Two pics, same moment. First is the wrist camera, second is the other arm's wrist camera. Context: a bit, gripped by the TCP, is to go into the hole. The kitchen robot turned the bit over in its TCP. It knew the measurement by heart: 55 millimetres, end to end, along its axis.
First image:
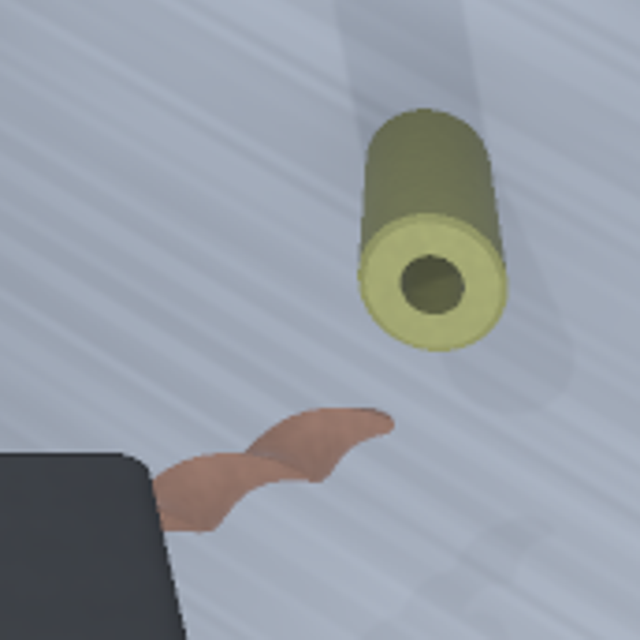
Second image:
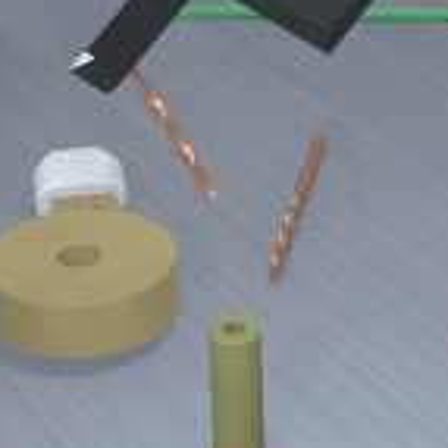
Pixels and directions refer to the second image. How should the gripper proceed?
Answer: Swing the bit's tail end 29° right and 19° toward the camera, pivoting on its leading end. Move the bit 2.5 mm right and 1.7 mm toward the camera. Then guide it straight in.
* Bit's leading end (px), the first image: (367, 422)
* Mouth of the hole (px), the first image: (432, 285)
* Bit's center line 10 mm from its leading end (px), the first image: (225, 483)
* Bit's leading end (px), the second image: (211, 195)
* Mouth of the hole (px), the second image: (234, 328)
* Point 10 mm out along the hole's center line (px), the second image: (232, 269)
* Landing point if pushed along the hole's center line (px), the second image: (217, 322)
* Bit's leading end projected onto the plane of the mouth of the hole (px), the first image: (373, 278)

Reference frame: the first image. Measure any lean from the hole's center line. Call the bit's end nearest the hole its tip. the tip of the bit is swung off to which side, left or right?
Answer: right

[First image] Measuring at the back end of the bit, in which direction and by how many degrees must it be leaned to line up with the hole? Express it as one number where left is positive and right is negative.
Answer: -34°

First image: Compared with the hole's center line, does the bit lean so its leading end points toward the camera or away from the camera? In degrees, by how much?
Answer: 1° toward
